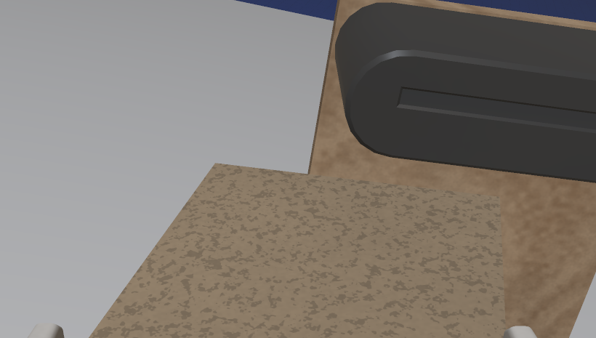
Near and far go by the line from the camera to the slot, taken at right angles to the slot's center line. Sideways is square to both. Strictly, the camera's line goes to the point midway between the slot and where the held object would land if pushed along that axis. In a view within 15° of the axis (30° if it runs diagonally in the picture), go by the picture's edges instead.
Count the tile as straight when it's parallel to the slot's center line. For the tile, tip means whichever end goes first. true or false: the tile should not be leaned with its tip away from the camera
true
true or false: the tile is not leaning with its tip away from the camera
false
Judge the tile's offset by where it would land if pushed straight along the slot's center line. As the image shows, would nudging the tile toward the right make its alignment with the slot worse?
No
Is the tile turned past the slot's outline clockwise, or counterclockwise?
counterclockwise
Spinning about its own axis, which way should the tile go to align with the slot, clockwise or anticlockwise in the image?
It should go clockwise.
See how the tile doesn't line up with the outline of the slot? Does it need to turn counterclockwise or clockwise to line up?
clockwise
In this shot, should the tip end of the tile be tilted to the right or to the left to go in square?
It should be tilted to the left.
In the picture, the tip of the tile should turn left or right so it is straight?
left
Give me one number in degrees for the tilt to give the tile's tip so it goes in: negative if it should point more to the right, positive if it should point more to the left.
+12°
